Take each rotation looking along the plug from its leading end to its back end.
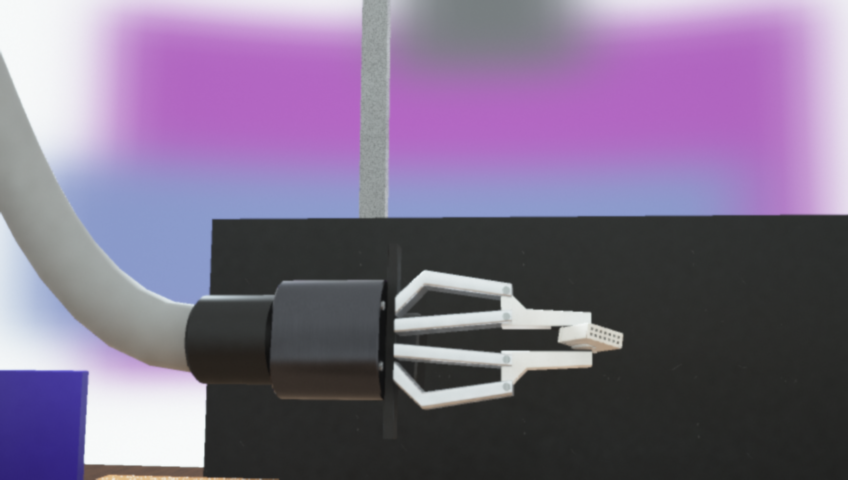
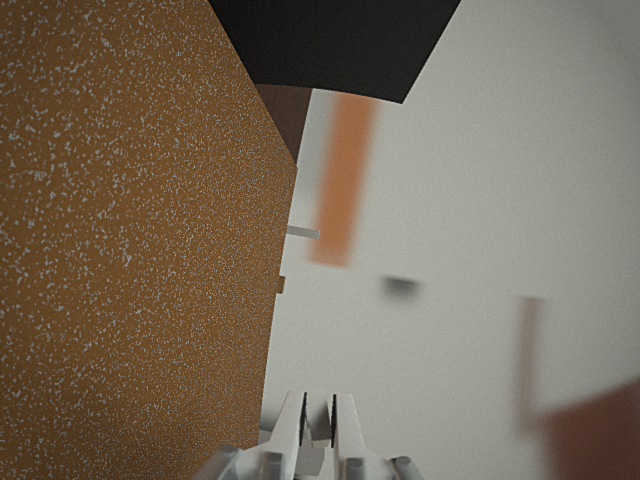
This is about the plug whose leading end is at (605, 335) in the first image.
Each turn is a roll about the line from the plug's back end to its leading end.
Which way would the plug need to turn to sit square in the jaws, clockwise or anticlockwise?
anticlockwise

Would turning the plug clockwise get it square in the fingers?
no
